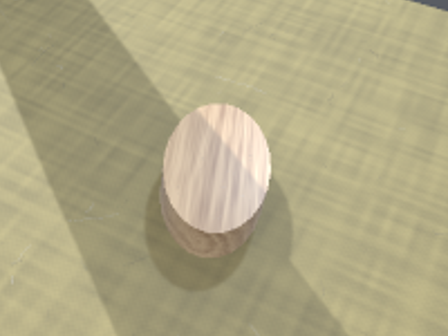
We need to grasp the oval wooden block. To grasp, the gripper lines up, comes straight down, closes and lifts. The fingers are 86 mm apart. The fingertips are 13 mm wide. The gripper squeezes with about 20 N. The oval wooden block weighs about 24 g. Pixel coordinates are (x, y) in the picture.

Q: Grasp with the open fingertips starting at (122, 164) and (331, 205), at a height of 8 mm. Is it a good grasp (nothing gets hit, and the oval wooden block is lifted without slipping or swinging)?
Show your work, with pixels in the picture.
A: Way in: clear.
The fingers overlap it by 8 mm from their tips.
Width at the pads: 43 mm
Once gripped, the pads press on it head-on.
Weight: about 24 g
Center of mass: (214, 175), 4 mm horizontally from the middle of where it's gripped
The pads can hold that.
Answer: Yes.
